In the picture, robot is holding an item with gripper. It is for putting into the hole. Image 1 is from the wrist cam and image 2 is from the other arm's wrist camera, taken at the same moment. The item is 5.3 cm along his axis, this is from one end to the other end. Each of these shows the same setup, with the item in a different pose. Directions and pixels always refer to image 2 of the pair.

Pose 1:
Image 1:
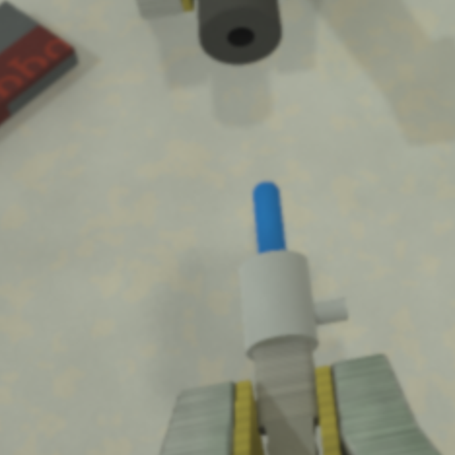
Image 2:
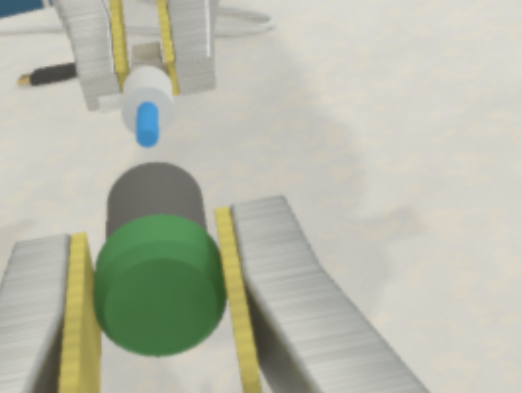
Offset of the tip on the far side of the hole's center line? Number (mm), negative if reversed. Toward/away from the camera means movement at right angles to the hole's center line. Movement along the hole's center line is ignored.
5.7
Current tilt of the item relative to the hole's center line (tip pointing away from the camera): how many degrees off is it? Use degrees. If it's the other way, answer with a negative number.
-8

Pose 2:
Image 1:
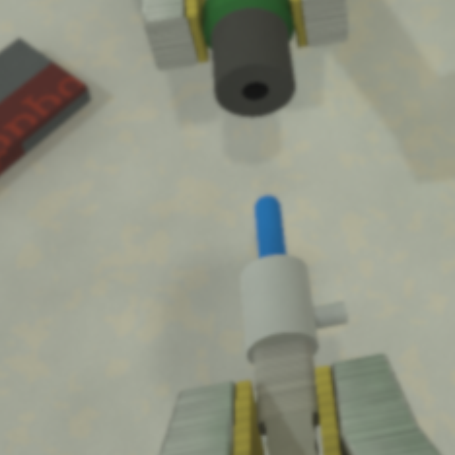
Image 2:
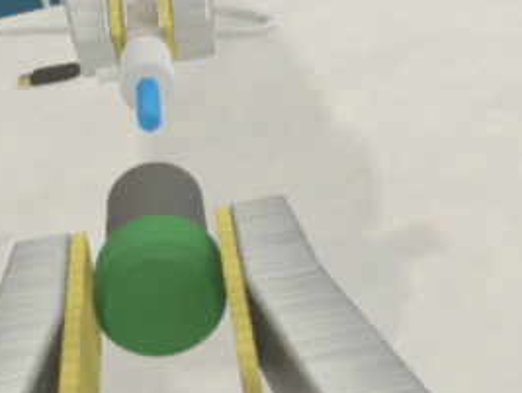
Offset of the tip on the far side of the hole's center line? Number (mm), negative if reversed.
-0.1
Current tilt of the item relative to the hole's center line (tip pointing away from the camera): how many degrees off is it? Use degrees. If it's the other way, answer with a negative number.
0

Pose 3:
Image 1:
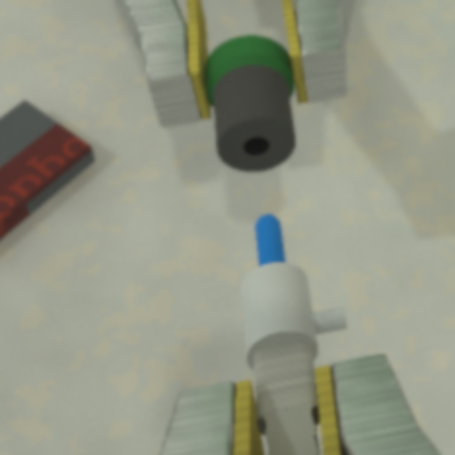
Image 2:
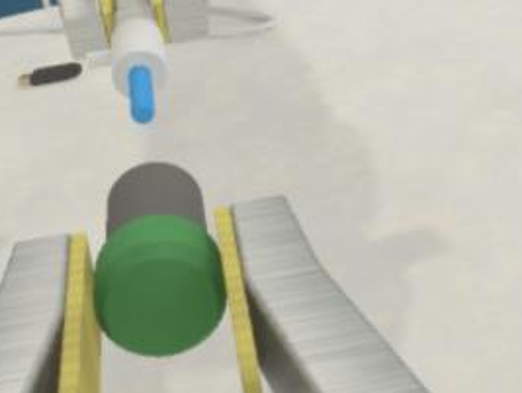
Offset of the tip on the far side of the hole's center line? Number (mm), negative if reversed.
-3.7
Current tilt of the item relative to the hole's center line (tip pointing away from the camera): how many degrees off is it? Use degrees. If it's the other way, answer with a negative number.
4

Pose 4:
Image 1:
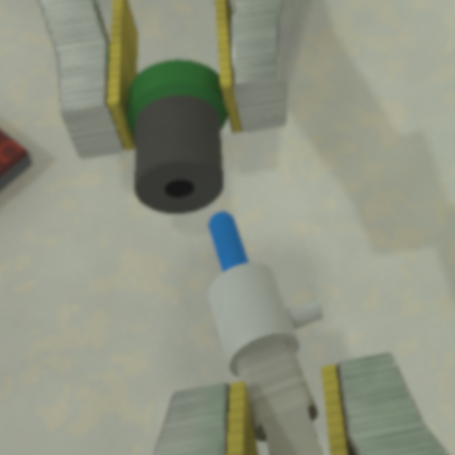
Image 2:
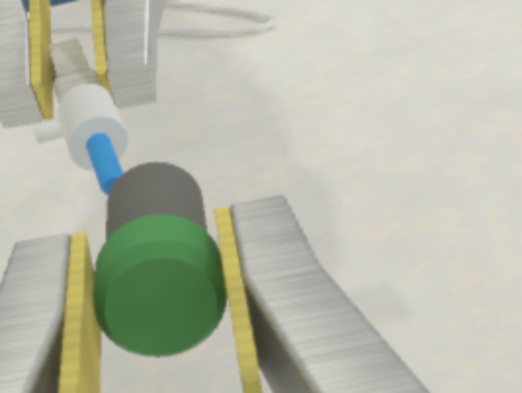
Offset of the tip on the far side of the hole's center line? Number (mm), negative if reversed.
1.2
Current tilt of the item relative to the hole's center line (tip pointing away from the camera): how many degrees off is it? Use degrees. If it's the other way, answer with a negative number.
0

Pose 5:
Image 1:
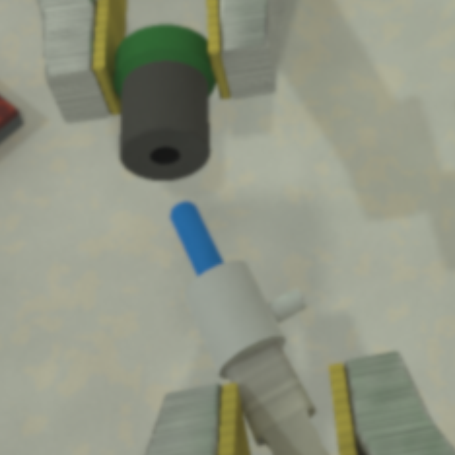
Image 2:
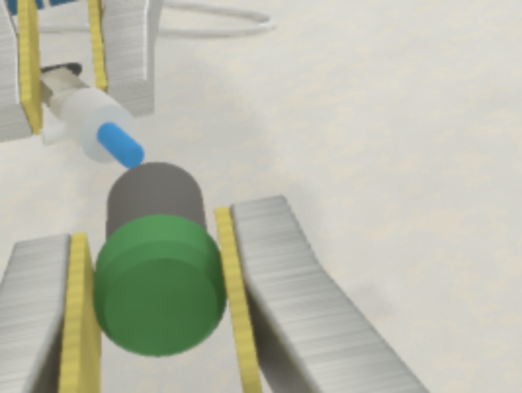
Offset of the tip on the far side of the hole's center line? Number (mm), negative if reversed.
-1.2
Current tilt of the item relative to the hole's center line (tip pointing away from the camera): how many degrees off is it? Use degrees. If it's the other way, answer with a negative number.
-11

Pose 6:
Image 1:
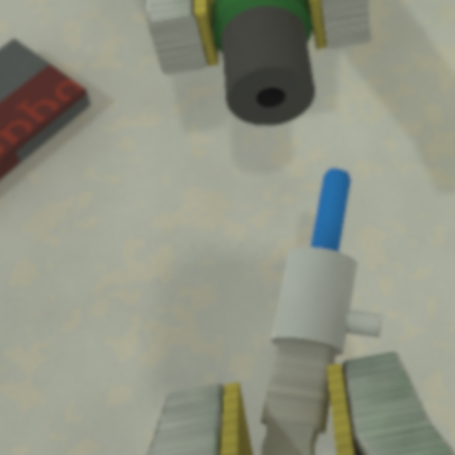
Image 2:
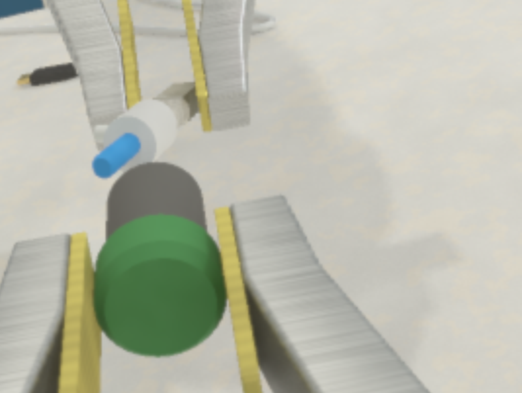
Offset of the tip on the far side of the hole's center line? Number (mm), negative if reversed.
3.3
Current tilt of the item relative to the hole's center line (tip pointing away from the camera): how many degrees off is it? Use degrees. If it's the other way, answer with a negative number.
-13
